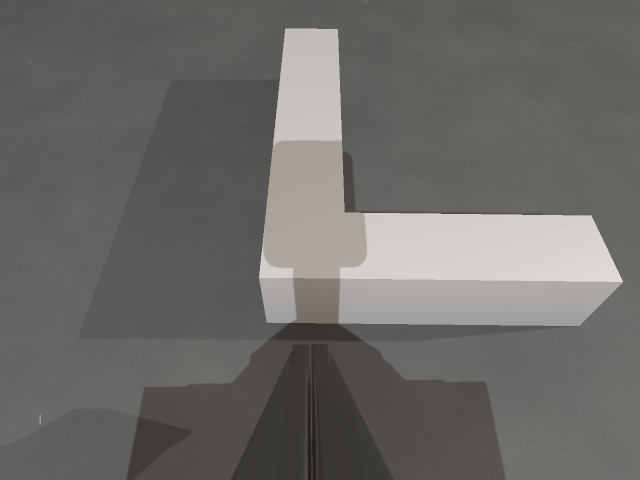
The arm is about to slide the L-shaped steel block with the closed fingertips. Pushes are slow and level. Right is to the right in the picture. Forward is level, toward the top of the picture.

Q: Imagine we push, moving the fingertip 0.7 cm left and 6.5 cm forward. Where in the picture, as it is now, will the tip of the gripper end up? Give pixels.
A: [295, 210]

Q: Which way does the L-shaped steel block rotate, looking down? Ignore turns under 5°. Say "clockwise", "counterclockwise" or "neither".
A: clockwise

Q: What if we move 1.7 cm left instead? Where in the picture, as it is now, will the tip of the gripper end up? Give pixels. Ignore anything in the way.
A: [254, 370]

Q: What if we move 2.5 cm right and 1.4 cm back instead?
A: [399, 419]

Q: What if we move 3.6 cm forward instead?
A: [312, 272]
